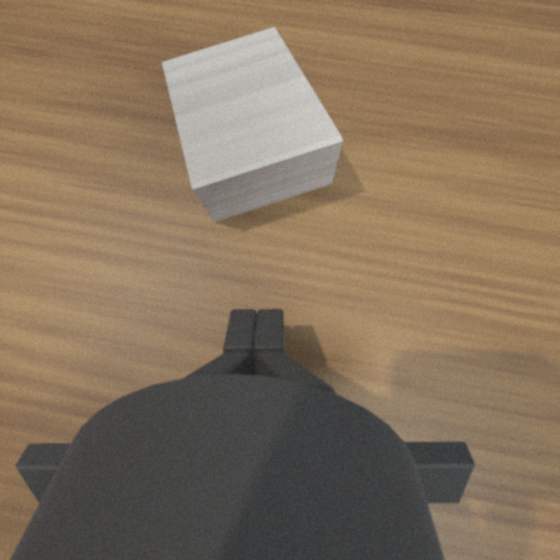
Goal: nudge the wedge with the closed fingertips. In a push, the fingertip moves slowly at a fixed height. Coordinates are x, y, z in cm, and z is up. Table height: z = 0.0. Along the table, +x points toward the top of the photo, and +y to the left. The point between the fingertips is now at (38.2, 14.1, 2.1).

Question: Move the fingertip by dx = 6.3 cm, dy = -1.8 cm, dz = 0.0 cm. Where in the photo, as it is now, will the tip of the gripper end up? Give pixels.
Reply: (313, 147)

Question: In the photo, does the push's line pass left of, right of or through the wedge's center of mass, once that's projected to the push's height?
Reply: Right of it

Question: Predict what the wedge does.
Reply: It slides, and turns counterclockwise by about 20° (seen from above).
